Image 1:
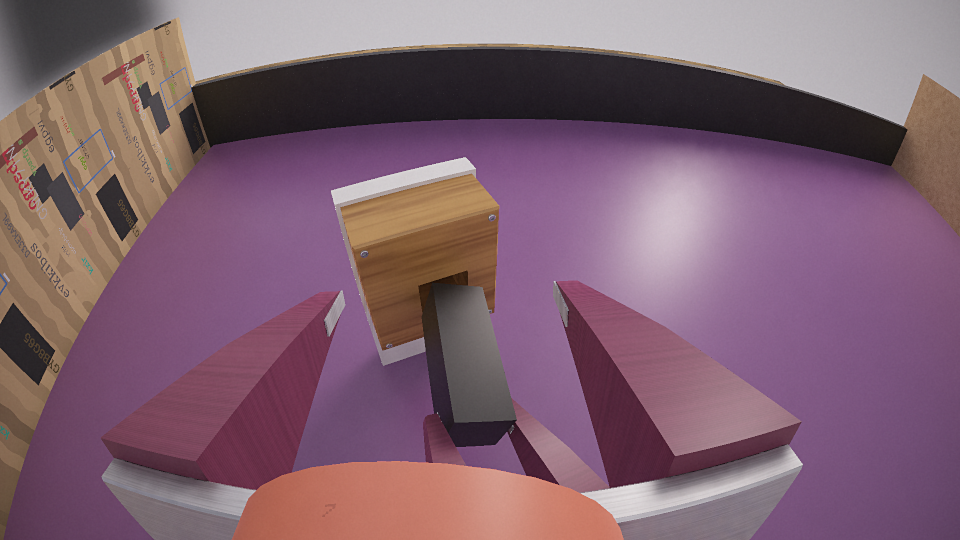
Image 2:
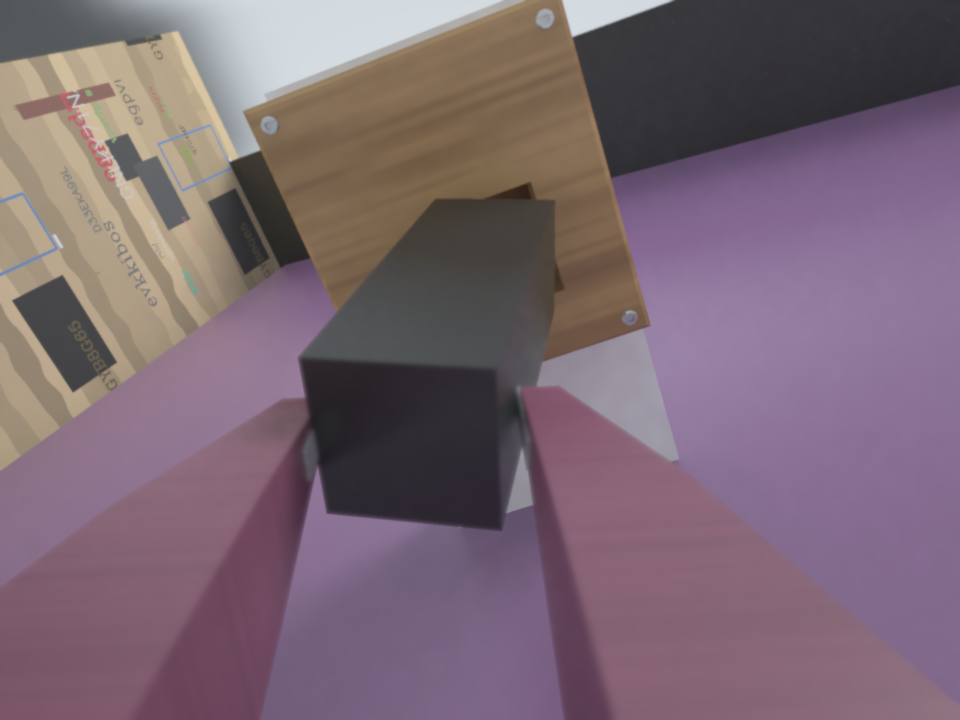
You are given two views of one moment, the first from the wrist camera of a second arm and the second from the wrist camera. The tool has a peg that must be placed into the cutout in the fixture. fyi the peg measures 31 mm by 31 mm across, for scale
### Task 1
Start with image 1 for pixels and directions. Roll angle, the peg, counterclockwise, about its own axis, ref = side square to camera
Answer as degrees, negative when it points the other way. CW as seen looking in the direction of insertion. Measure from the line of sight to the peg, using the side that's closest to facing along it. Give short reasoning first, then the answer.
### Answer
Across its leading end, its midline runs from (426, 300) to (474, 303)
Square to the camera, that would run from (426, 306) to (475, 297)
So it's rolled about 22° clockwise
So: -22

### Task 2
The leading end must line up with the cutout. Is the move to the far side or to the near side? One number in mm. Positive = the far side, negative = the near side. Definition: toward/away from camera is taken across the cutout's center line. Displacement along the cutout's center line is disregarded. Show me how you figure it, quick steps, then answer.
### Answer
Image 1: leading end at (451, 302), cutout at (444, 295)
Image 2: leading end at (496, 256), cutout at (493, 256)
Let g be the gap along the axis, d the offset away from image 1's camera, and s the offset to the right in image 1
s ≈ 1.6 mm
In image 1 it looks 5.4 mm out along the axis: 0.77 g + 0.64 d = 5.4
In image 2 it looks 0.1 mm out along the axis: 0.27 g + 0.88 d - 0.38 s = 0.1
Solving: g = 8.5 mm, d = -1.8 mm
So: 1.8

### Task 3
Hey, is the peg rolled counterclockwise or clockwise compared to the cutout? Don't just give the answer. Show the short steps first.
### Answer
Across its leading end, its midline runs from (426, 300) to (474, 303)
Matched to the cutout, that would run from (426, 305) to (476, 298)
So it's rolled about 17° clockwise
So: Clockwise

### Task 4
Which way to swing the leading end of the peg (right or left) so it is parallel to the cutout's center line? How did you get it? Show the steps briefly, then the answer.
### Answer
Leading end at (451, 302)
50 mm back along its center line: (464, 371)
If it were straight, that would be at (485, 365)
The difference has a component of 21.4 px left
At about 1.85 px/mm, that's 21.4 / 1.85 = 11.6 mm
Its back end leans asin(11.6 / 50) = 13° that way, so its leading end points right
So: Left
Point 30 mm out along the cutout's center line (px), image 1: (463, 330)
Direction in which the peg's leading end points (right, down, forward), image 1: [-0.18, -0.69, 0.70]
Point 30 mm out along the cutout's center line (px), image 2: (500, 290)
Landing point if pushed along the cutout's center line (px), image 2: (494, 248)
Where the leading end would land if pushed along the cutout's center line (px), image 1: (446, 292)
